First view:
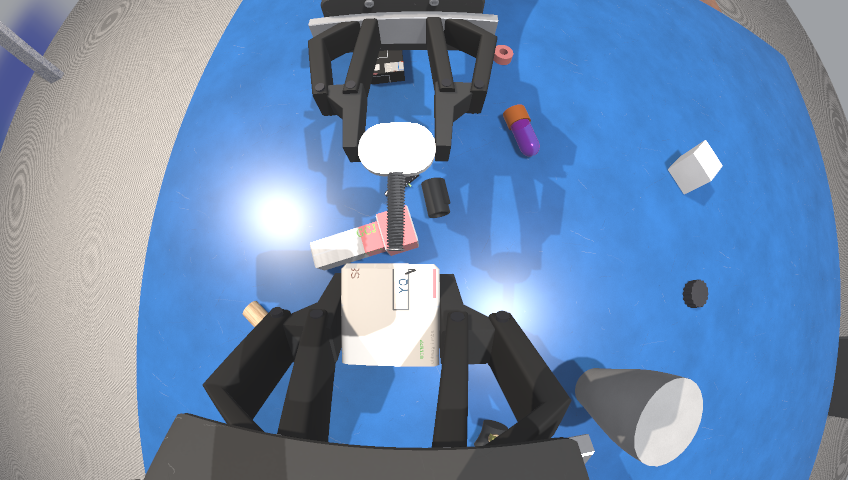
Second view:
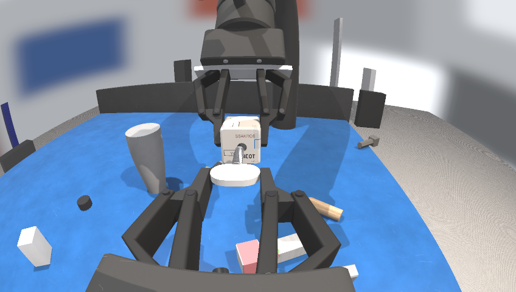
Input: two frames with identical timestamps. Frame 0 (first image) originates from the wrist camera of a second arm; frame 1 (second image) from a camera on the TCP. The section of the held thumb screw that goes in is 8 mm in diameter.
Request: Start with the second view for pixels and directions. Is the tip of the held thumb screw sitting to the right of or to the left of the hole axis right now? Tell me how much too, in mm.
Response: 1.7 mm left

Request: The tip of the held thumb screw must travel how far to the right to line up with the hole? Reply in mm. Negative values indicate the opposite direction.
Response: 1.7

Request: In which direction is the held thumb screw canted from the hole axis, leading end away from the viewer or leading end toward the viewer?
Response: Away

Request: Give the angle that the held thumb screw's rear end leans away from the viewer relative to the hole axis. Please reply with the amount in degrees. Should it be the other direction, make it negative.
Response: -3
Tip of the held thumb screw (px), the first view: (395, 250)
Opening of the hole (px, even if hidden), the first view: (391, 265)
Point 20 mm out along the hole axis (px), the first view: (391, 218)
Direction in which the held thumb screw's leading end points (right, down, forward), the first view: [0.00, 1.00, -0.10]
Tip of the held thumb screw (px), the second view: (239, 150)
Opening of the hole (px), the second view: (241, 147)
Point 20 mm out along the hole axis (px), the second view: (240, 157)
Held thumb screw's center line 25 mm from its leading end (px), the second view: (237, 162)
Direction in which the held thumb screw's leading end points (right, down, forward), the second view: [-0.02, -0.33, 0.94]
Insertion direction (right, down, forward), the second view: [-0.02, -0.38, 0.93]
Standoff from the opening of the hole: 6.4 mm
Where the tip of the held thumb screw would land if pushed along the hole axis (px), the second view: (239, 147)
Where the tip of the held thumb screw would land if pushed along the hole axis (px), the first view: (395, 265)

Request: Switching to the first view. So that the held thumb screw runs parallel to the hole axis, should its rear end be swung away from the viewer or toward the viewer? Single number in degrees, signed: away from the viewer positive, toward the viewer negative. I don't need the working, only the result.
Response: 3

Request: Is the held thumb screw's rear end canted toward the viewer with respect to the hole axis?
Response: Yes
